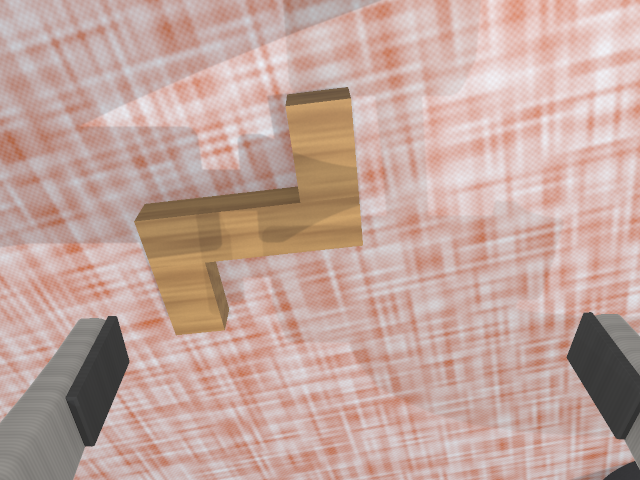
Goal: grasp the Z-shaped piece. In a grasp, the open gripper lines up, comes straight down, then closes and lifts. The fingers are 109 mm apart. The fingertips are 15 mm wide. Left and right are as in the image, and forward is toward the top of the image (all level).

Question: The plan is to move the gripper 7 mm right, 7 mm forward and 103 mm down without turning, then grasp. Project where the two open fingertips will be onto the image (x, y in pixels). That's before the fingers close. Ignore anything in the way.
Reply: (216, 150) and (479, 150)

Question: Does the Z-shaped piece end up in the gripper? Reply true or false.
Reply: true

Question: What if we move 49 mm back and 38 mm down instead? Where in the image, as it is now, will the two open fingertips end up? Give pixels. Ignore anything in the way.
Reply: (187, 363) and (488, 360)

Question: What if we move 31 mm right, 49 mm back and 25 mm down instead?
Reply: (271, 393) and (589, 389)

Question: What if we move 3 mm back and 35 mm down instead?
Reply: (163, 263) and (518, 261)

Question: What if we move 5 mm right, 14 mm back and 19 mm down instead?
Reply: (174, 326) and (549, 323)

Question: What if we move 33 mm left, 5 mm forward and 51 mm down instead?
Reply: (67, 219) and (405, 218)
